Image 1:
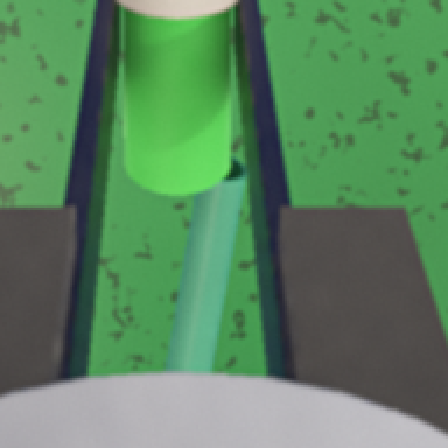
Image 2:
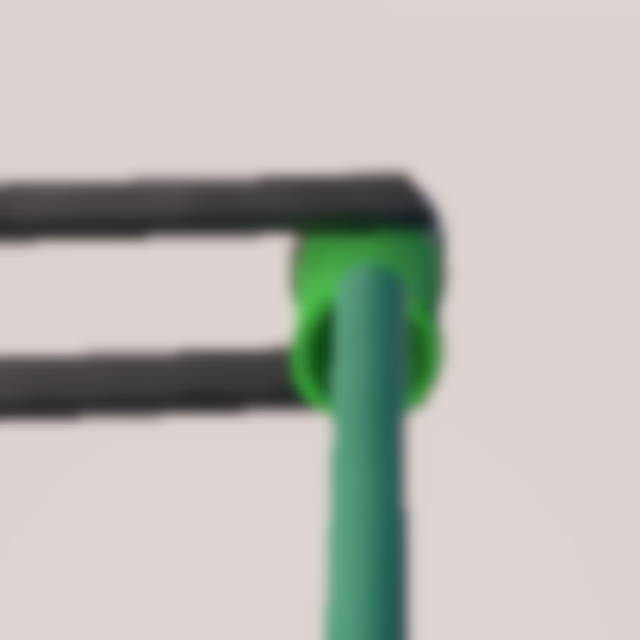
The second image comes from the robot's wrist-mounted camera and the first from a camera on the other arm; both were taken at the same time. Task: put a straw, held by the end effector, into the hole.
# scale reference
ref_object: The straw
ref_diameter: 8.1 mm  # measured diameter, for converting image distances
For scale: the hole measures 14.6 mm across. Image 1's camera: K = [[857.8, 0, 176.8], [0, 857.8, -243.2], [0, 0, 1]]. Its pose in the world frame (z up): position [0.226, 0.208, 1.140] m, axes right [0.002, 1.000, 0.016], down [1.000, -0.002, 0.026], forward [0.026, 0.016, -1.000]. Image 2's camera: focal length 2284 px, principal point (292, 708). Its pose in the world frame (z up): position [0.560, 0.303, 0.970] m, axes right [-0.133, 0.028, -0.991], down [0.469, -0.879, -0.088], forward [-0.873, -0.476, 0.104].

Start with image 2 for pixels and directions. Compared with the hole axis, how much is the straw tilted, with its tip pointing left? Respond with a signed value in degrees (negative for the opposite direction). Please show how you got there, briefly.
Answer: Tip at (371, 294)
50 mm back along its center line: (368, 523)
If it were straight, that would be at (370, 455)
The difference has a component of 1.9 px left
At about 10.07 px/mm, that's 1.9 / 10.07 = 0.2 mm
Its rear end leans asin(0.2 / 50) = 0° that way
Answer: 0
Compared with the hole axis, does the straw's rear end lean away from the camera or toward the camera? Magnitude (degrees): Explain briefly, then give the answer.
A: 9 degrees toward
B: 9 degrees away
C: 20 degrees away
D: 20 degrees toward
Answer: If it were straight, the straw would be seen about 18° from end-on
It's seen about 27° from end-on
Its rear end leans 27 - 18 = 9° away from the camera, so its tip points toward the camera
Answer: B
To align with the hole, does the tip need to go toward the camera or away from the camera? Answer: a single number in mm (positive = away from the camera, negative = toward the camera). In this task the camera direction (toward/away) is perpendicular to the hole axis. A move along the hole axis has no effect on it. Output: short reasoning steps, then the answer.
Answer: Image 2: tip at (371, 294), hole at (367, 356)
Image 1: tip at (223, 167), hole at (177, 162)
Let g be the gap along the axis, d the offset away from image 2's camera, and s the offset to the right in image 2
s ≈ 0.4 mm
In image 2 it looks -7.2 mm out along the axis: 0.34 g + 0.94 d = -7.2
In image 1 it looks 0.7 mm out along the axis: 0.84 g - 0.01 d - 0.54 s = 0.7
Solving: g = 1.0 mm, d = -8.0 mm
Answer: 8.0
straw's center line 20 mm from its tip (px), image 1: (205, 271)
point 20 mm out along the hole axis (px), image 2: (367, 417)
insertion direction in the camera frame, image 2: [0.03, -0.48, 0.88]
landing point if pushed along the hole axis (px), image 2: (371, 292)
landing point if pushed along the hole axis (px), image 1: (223, 162)
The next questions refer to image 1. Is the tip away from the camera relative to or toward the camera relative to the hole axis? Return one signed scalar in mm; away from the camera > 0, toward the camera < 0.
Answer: 0.4
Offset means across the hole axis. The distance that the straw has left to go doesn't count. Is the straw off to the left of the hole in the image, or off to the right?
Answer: It's off to the right.
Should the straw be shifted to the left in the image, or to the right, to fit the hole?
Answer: It should be shifted to the left.
